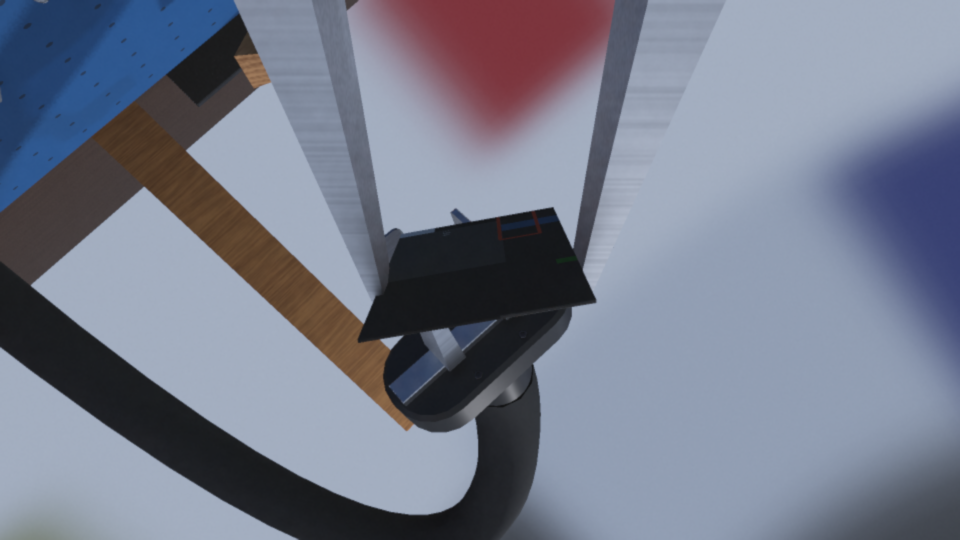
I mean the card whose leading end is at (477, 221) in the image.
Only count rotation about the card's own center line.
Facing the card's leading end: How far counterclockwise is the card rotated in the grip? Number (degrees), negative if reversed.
-10.4

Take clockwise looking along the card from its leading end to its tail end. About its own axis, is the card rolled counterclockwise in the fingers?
No

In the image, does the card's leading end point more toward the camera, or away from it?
Away

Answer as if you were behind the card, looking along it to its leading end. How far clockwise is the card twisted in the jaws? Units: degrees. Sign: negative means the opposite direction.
-10.4
